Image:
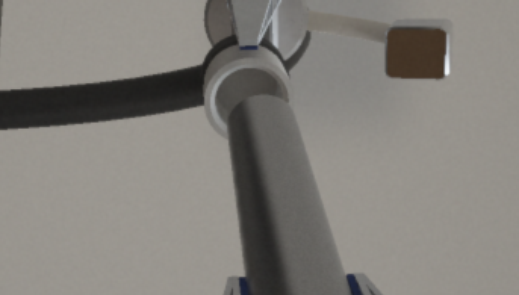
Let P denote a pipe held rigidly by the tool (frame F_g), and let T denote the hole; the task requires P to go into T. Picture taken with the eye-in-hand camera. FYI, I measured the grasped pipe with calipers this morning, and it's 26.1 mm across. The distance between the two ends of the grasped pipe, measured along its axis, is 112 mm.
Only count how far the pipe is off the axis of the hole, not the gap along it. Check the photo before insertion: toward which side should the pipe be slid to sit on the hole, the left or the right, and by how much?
The left, 2.5 mm

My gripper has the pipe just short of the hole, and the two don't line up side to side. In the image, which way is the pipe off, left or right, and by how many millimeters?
Right, 2.5 mm

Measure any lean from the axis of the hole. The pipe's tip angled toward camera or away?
toward

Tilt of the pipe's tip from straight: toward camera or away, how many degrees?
Toward, 10°
